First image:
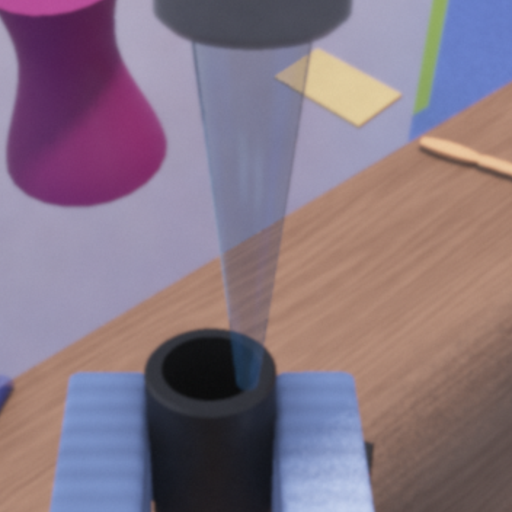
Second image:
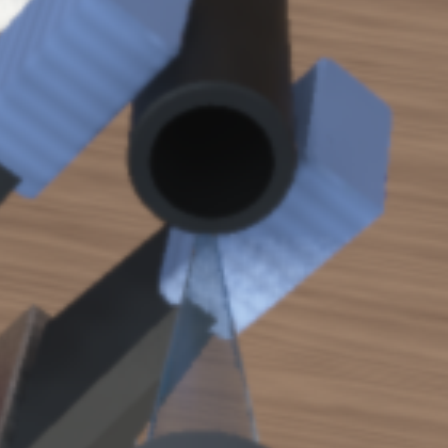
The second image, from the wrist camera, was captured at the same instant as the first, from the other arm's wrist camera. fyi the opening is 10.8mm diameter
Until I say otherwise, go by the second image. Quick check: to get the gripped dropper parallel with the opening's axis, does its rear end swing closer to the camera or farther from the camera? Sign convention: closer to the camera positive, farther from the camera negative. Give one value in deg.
0
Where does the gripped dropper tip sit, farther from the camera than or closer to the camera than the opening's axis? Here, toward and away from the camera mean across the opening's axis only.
farther
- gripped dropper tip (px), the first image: (247, 384)
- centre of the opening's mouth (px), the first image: (210, 367)
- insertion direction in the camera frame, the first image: [0.01, 0.84, 0.54]
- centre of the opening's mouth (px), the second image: (211, 162)
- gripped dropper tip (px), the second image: (206, 244)
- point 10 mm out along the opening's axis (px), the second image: (211, 219)
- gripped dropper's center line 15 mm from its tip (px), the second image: (204, 336)
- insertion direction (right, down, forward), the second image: [0.04, -0.61, 0.79]
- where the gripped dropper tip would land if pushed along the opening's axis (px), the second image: (206, 231)
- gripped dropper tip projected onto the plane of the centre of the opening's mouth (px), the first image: (247, 400)
